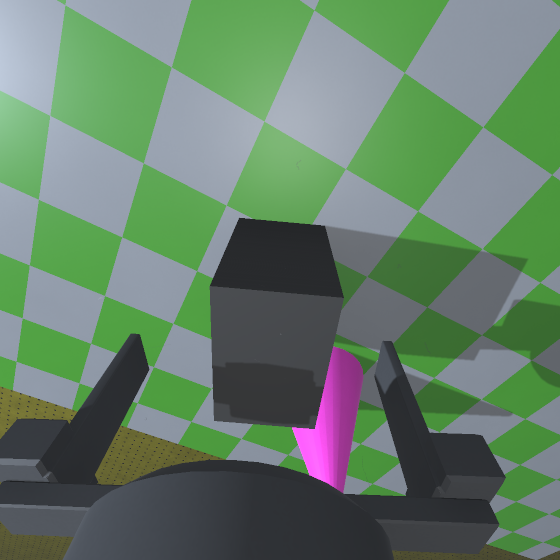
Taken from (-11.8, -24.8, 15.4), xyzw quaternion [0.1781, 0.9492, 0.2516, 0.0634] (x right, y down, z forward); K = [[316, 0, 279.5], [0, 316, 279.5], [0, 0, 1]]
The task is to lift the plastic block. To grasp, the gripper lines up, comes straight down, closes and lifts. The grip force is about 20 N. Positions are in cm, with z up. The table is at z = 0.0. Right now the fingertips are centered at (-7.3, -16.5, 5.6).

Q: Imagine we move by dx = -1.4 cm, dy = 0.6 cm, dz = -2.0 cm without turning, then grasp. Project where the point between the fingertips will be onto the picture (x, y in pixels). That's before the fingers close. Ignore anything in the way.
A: (296, 327)

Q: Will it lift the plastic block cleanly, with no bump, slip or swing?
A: Yes.
